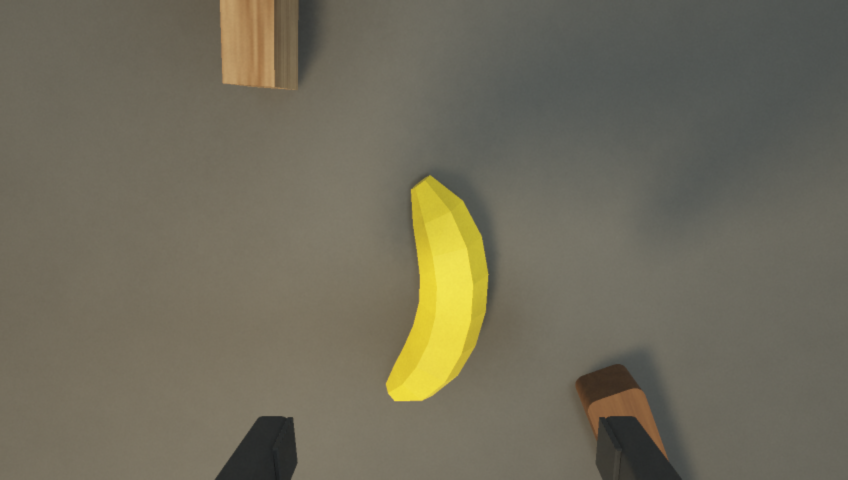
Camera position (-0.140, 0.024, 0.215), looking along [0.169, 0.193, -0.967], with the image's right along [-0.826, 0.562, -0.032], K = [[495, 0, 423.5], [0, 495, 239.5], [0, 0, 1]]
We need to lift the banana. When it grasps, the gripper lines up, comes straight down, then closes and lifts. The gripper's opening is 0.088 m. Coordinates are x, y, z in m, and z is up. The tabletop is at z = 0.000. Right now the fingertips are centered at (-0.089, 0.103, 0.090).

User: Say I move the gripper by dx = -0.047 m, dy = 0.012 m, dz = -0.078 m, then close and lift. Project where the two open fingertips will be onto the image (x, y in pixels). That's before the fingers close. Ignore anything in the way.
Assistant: (447, 295) and (653, 293)

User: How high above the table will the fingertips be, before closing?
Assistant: 0.012 m

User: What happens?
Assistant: A finger hits the banana on the way in.

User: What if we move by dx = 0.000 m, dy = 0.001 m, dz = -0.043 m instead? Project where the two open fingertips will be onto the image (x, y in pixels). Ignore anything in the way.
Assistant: (328, 368) and (562, 367)

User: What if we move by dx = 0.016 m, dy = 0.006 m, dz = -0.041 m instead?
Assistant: (303, 401) and (533, 401)

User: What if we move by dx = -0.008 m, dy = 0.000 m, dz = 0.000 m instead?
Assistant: (318, 426) and (622, 426)
